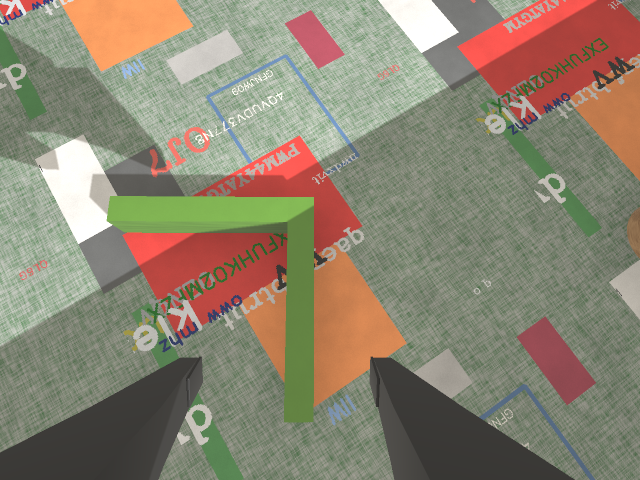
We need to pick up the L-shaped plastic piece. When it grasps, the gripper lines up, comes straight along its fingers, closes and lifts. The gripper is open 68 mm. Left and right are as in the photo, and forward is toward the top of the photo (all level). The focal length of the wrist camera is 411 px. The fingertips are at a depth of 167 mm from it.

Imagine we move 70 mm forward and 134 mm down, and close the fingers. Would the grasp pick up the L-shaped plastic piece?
Yes

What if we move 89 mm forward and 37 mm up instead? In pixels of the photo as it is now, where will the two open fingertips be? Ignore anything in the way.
[195, 126] and [375, 128]

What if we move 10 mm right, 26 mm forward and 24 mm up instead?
[217, 298] and [403, 299]

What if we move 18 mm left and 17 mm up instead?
[141, 371] and [327, 371]

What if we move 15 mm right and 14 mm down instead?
[244, 367] and [399, 367]

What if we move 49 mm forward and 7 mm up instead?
[207, 248] and [368, 249]

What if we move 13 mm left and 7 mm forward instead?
[171, 351] and [337, 352]

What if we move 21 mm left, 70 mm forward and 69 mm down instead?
[205, 243] and [317, 244]
